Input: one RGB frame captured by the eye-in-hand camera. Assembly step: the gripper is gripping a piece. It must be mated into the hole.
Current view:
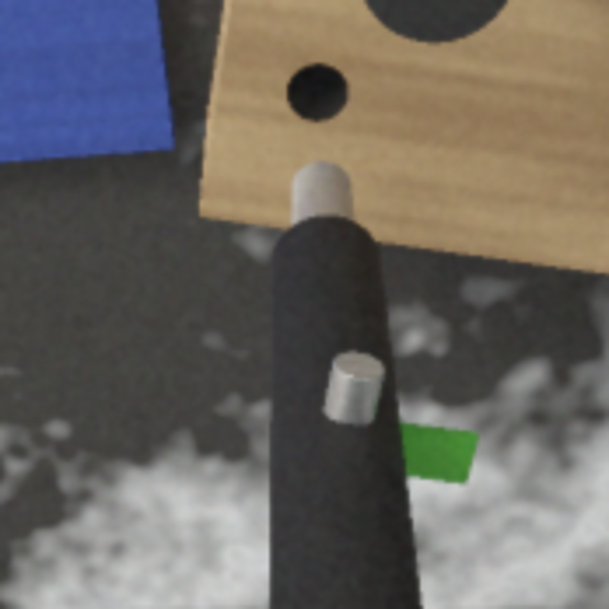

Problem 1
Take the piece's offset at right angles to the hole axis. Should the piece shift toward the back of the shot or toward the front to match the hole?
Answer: Toward the front

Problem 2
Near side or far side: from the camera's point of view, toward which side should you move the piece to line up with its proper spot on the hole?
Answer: Near side
